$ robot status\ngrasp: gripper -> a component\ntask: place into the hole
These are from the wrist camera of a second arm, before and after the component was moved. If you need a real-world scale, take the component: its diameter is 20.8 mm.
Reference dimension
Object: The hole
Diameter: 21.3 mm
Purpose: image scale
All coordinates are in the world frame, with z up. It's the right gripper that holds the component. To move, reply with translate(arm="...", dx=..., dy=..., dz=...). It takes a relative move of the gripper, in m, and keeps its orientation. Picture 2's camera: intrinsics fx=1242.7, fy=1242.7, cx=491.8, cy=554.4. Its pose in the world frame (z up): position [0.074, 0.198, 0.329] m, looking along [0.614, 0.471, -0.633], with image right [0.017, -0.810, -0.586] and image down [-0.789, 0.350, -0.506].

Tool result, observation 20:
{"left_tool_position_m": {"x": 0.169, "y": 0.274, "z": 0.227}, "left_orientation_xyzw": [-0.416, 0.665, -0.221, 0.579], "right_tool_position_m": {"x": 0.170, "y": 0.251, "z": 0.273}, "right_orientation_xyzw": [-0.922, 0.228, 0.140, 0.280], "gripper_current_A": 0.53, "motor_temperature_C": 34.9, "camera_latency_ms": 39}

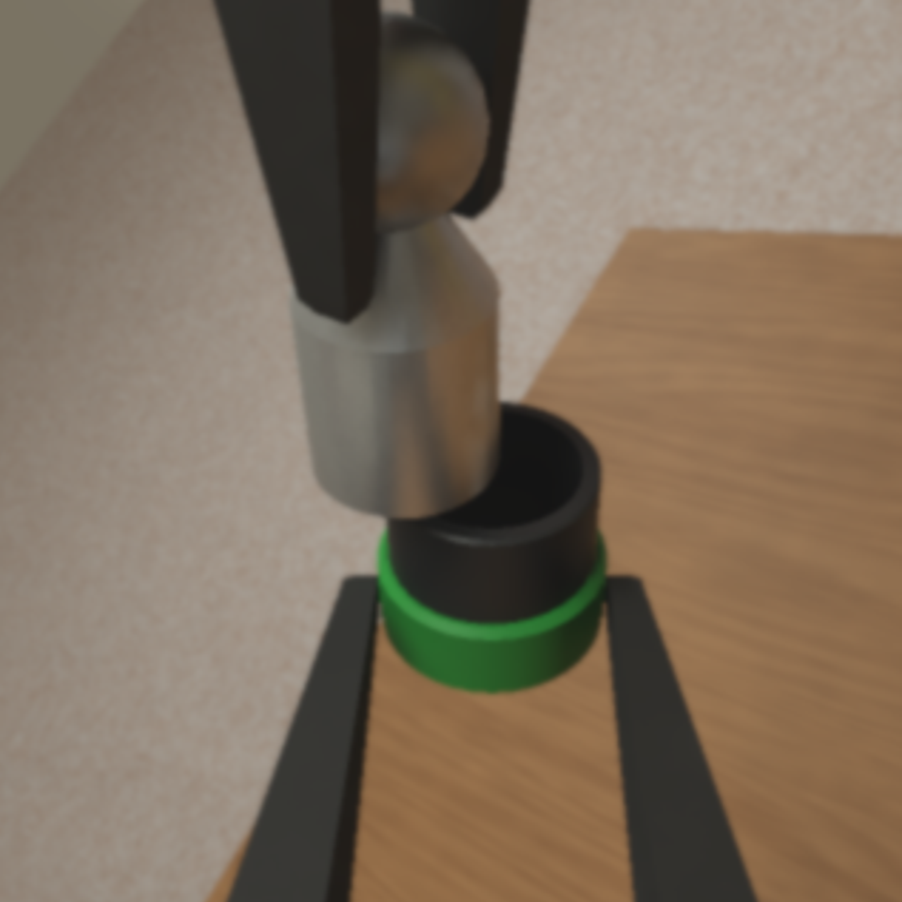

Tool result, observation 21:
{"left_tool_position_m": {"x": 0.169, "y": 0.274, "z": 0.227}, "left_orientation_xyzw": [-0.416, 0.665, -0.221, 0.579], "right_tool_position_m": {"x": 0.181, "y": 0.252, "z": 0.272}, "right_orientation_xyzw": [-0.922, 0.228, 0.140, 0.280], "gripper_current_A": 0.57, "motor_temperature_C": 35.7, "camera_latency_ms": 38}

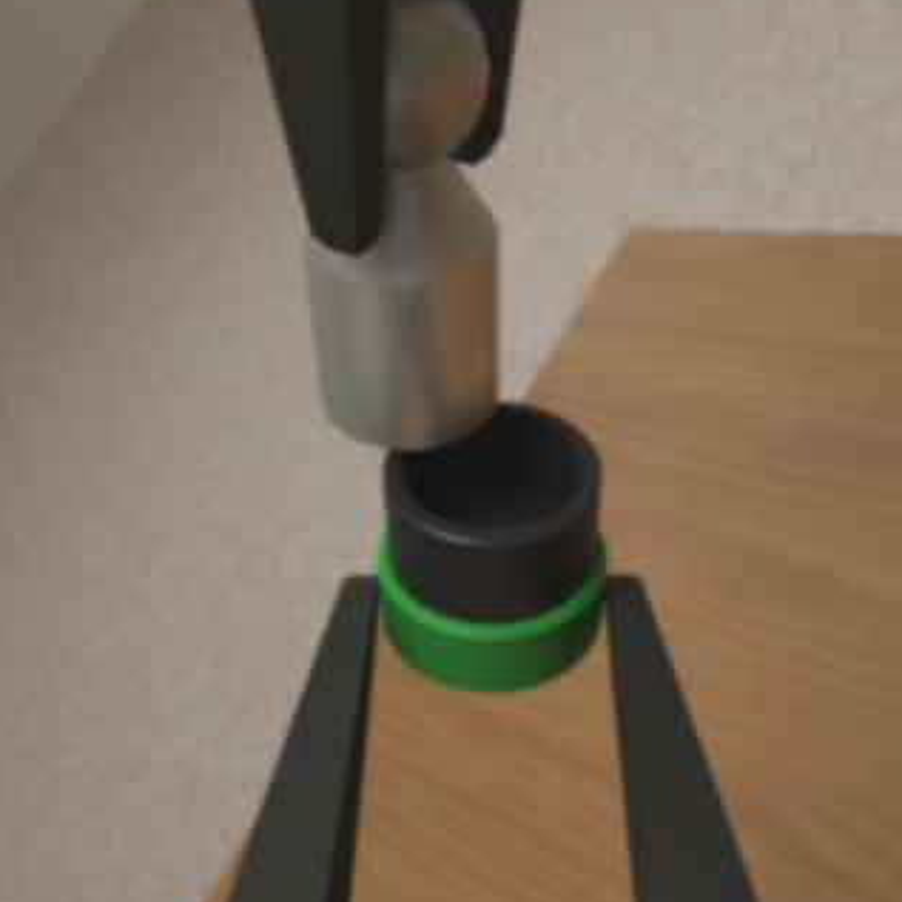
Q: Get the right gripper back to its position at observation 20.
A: translate(arm="right", dx=-0.011, dy=-0.001, dz=0.001)

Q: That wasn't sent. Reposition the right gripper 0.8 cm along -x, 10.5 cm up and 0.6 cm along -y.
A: translate(arm="right", dx=-0.008, dy=-0.006, dz=0.105)
